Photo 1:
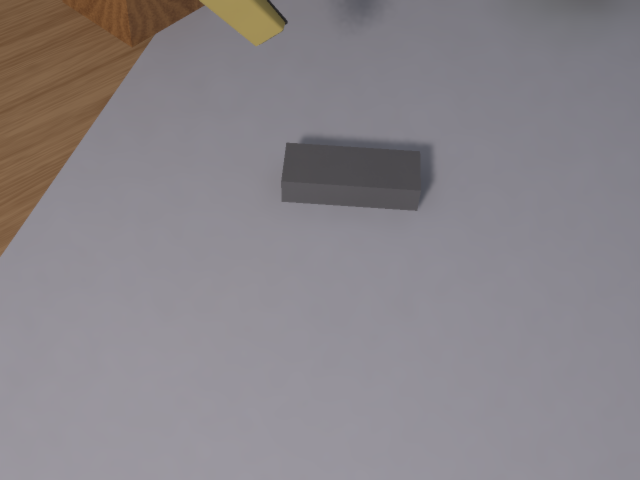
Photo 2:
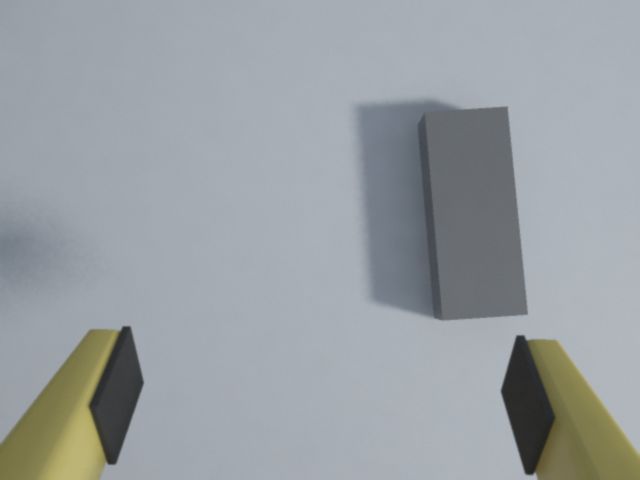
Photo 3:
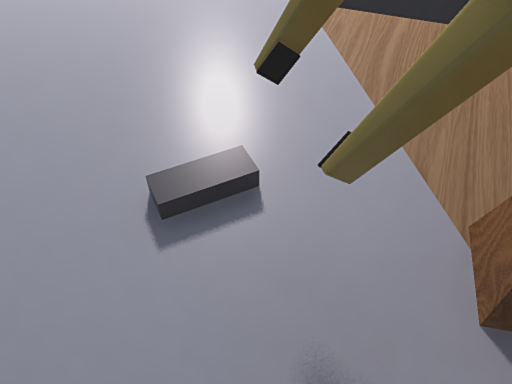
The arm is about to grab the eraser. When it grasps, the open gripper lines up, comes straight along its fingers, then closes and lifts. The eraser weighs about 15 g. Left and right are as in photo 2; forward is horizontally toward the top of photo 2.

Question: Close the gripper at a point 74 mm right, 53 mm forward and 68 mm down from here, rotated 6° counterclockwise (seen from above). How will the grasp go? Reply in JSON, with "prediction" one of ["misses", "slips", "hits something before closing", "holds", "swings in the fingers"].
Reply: {"prediction": "hits something before closing"}
